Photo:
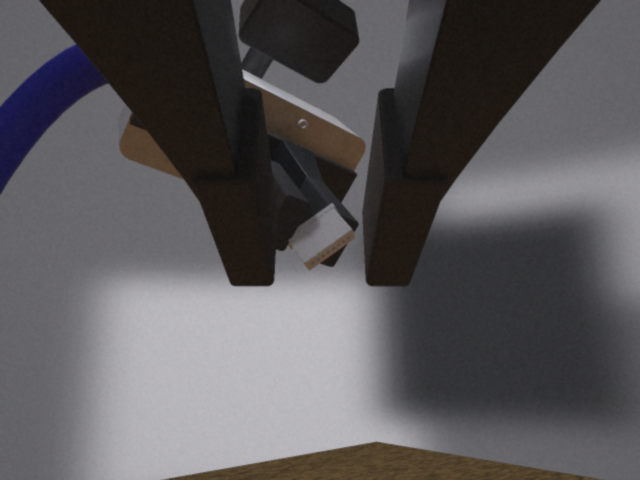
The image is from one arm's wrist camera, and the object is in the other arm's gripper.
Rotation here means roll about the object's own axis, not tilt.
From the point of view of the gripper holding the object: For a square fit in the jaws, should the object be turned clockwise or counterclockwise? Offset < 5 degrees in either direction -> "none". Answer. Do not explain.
clockwise
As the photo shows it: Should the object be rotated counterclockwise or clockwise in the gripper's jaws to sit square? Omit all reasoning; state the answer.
counterclockwise
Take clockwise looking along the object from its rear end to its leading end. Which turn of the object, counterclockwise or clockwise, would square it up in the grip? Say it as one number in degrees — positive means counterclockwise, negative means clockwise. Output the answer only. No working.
-32
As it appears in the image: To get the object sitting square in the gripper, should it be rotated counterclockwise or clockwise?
counterclockwise
